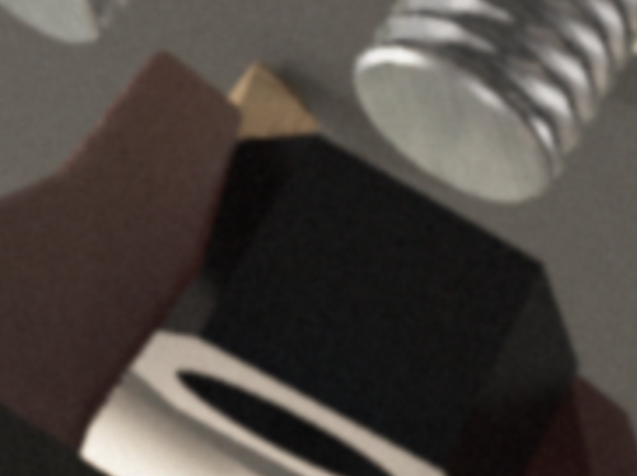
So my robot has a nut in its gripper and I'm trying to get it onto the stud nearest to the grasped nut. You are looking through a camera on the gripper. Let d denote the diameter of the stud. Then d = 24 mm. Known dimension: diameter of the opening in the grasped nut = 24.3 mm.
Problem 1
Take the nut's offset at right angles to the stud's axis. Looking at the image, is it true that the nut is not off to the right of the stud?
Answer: No
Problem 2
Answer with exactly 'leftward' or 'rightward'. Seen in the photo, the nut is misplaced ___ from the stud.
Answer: rightward
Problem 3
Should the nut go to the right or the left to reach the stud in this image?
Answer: The left
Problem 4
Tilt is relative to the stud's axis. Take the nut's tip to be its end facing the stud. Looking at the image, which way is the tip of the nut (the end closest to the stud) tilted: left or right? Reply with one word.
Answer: left
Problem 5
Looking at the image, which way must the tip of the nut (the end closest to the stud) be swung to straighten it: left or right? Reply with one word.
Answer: right
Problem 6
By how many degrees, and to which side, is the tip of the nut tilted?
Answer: 4° to the left
